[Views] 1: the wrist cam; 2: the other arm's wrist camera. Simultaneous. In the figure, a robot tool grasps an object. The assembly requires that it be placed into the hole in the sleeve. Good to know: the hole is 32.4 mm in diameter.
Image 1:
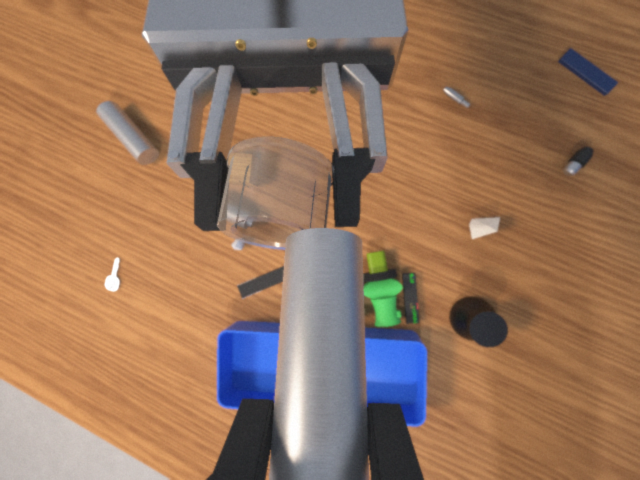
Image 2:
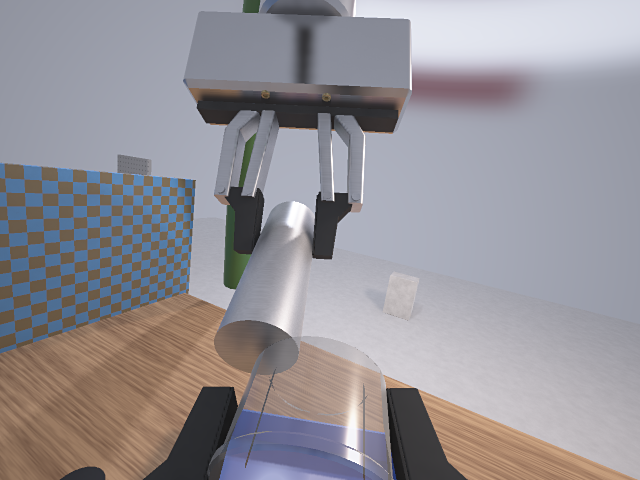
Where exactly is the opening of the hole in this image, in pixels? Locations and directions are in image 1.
(272, 236)
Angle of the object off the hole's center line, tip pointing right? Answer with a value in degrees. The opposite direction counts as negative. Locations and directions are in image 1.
-3.6
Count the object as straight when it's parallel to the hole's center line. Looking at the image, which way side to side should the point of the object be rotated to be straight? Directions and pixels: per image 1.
Right
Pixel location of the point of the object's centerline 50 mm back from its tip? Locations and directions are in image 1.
(321, 381)
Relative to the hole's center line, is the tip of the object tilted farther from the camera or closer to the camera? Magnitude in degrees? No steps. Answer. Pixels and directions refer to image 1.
farther, 4.6°
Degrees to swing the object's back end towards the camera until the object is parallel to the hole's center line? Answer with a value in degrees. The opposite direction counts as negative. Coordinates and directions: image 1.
-4.6
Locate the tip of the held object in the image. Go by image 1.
(323, 243)
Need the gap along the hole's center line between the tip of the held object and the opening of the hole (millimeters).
3.7 mm
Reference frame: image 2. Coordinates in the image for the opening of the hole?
(318, 383)
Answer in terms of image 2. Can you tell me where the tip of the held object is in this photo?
(256, 349)
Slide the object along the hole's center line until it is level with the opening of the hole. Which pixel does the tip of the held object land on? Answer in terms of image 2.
(253, 358)
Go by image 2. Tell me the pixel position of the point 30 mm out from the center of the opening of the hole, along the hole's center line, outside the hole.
(327, 321)
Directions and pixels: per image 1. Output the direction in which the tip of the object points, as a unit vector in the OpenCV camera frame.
[0.02, -0.93, 0.36]
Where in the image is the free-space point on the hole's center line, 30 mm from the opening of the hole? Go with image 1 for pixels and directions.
(262, 306)
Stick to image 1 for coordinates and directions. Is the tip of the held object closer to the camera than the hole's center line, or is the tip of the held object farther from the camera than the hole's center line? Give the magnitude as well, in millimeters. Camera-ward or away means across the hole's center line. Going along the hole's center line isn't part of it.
closer, 11.5 mm
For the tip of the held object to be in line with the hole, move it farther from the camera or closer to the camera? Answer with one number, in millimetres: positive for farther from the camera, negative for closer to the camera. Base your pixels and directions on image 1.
+11.5
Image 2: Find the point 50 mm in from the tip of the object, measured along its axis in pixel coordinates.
(280, 264)
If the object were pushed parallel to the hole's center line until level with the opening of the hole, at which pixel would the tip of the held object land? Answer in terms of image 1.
(324, 234)
